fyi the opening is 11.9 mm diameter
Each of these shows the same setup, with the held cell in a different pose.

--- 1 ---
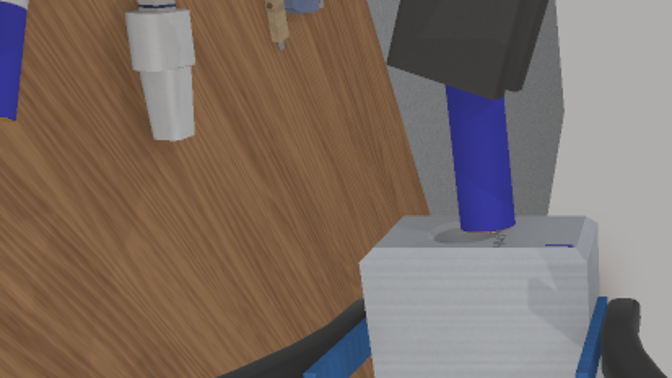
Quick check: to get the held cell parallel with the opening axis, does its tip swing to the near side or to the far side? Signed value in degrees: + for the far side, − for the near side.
6
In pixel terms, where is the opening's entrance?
[464, 231]

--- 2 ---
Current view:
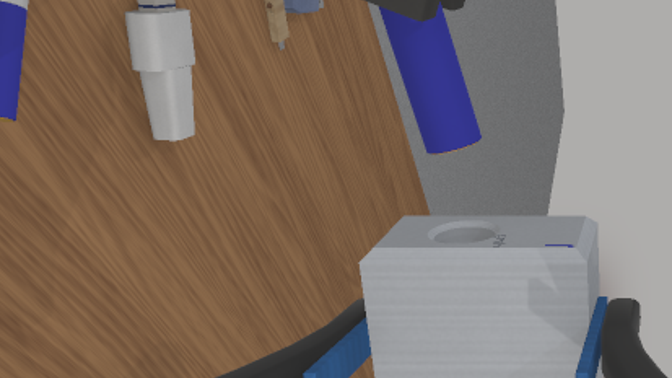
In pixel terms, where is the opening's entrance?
[464, 231]

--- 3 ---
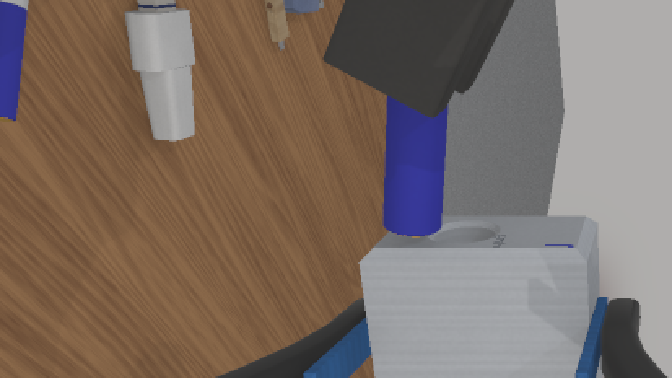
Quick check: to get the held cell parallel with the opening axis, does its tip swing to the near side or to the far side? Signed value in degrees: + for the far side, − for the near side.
-4
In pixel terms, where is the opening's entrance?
[464, 231]

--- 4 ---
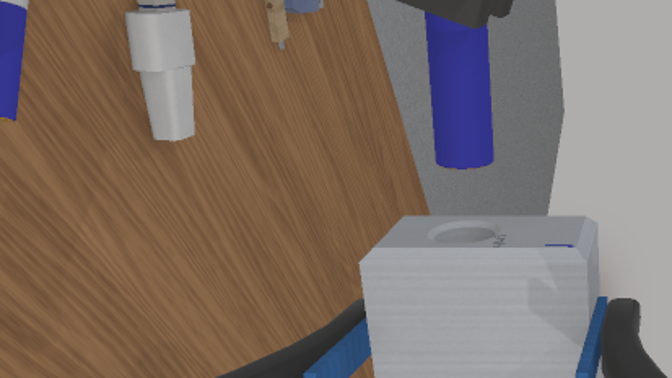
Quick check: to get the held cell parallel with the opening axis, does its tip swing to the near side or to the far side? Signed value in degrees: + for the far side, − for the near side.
-1
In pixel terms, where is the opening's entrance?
[464, 231]

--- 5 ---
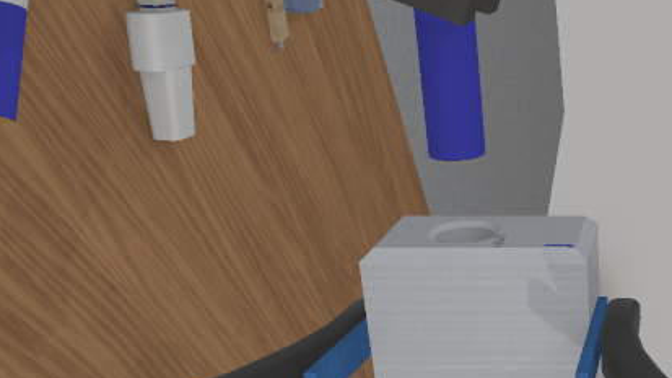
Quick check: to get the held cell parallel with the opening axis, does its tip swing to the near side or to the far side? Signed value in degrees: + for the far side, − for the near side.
0
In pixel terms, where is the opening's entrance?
[464, 231]

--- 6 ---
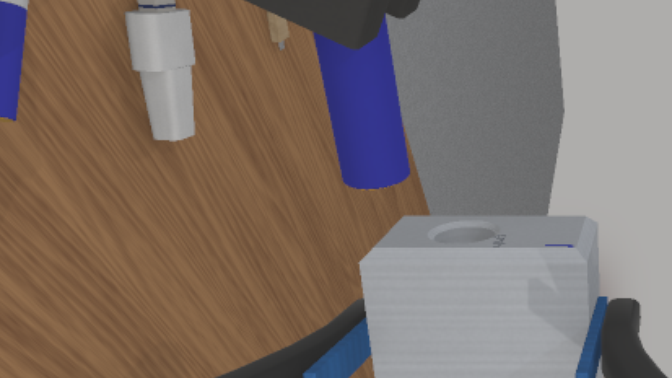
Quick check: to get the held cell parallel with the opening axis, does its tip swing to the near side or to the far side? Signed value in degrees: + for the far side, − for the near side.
-8
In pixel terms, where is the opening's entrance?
[464, 231]

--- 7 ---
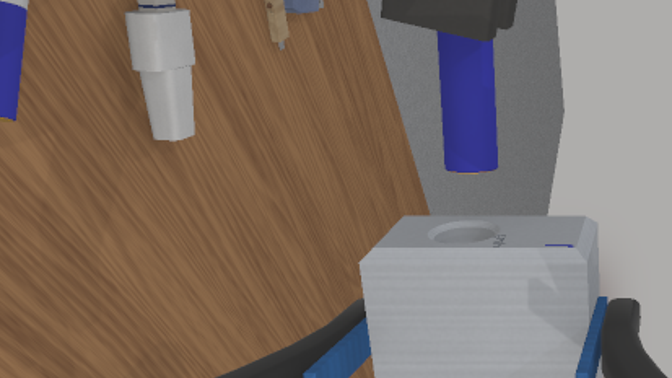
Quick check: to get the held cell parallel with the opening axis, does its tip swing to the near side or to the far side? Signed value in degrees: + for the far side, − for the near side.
6
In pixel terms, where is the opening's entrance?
[464, 231]

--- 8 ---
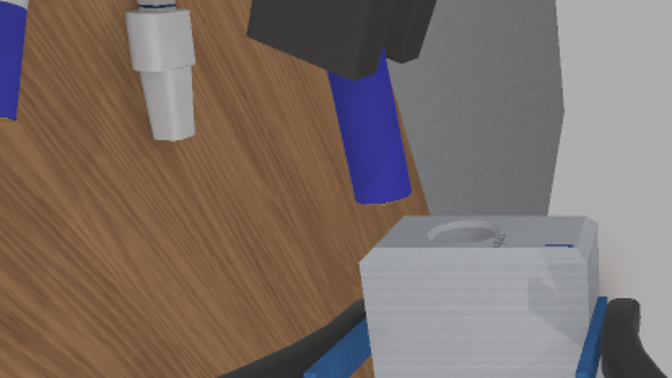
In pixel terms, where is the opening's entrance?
[464, 231]
